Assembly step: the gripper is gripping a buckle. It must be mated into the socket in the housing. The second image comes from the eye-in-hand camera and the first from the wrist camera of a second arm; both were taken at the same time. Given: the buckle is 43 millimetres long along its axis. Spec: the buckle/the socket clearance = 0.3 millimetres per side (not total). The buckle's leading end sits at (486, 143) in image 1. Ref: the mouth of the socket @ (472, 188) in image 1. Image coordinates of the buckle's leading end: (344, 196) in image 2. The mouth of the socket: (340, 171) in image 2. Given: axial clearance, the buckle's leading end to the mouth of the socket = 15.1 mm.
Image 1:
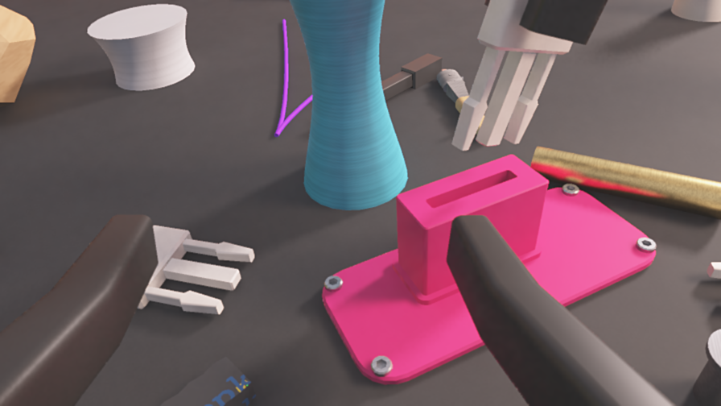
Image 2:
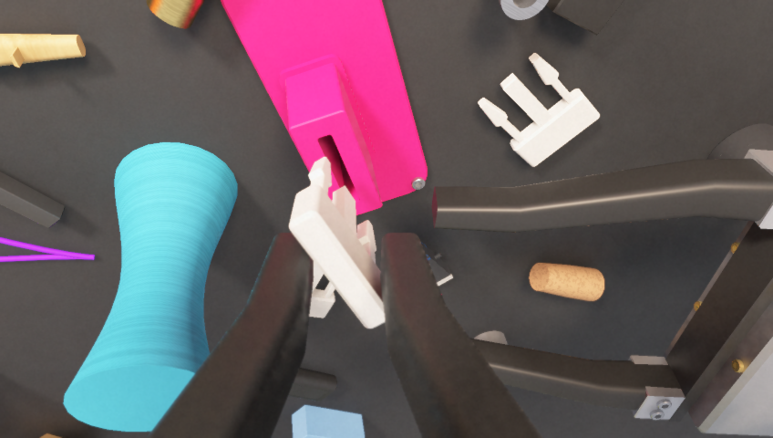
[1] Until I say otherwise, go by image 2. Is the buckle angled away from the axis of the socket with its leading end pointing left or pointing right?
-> Right
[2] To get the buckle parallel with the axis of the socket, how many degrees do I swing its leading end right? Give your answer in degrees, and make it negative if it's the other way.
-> -4
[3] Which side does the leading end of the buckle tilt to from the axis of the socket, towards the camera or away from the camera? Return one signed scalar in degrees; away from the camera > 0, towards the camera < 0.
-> 20
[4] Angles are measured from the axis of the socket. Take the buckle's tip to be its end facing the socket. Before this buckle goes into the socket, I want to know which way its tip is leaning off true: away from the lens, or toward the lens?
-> Away from the lens
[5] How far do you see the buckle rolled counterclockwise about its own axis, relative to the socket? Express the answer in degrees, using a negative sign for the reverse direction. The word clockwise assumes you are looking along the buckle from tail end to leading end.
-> 12
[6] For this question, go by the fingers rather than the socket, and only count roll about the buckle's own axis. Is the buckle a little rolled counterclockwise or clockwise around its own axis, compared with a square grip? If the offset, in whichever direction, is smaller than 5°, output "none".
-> Counterclockwise
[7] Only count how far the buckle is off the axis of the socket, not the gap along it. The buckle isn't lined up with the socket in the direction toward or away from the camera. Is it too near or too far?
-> Too near
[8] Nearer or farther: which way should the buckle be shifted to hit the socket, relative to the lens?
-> Farther
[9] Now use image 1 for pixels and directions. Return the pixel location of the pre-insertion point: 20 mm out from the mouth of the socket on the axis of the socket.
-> (476, 130)
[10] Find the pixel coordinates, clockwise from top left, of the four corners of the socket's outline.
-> (424, 200), (508, 169), (518, 176), (432, 208)
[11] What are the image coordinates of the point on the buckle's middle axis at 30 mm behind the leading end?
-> (528, 37)
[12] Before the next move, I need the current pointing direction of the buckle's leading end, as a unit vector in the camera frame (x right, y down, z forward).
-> [-0.23, 0.85, 0.48]
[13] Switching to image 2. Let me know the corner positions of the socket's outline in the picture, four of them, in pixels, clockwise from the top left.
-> (316, 138), (331, 133), (360, 200), (347, 204)
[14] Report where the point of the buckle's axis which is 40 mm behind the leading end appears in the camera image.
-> (343, 268)
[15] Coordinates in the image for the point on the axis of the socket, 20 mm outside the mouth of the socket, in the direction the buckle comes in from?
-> (347, 215)
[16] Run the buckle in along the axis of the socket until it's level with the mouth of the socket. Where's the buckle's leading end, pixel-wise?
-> (338, 163)
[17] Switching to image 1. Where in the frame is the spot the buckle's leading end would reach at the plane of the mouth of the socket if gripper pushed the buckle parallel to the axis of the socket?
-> (482, 185)
